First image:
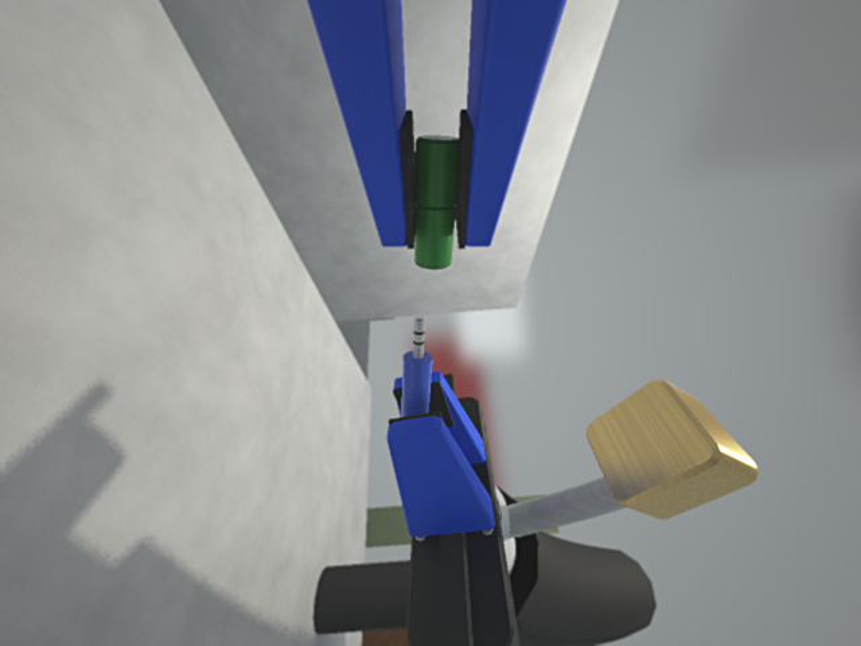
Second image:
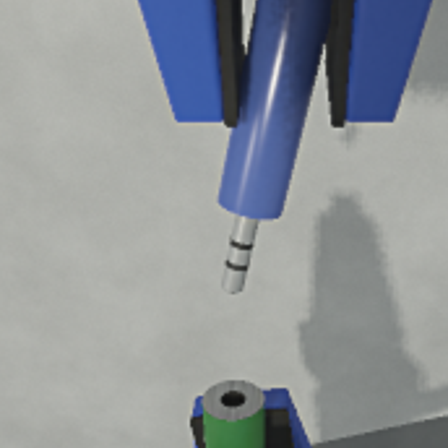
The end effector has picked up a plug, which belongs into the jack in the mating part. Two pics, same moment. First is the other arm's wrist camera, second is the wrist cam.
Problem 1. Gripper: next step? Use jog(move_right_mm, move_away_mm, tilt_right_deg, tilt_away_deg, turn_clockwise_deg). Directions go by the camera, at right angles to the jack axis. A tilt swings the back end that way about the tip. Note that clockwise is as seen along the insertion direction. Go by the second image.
jog(-0.5, -3.3, -13, 0, 0)
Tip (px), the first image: (419, 317)
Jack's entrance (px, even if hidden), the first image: (433, 261)
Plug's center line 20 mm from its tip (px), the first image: (417, 373)
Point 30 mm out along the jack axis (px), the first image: (429, 345)
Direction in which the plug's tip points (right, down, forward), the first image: [0.06, -0.92, -0.39]
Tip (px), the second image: (231, 289)
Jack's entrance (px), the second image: (233, 399)
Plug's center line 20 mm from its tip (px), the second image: (259, 166)
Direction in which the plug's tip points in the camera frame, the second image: [-0.23, 0.87, 0.45]
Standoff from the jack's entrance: 19 mm
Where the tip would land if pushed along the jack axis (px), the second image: (235, 386)
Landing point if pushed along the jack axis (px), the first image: (420, 261)
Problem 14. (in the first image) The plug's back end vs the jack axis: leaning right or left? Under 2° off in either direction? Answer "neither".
neither
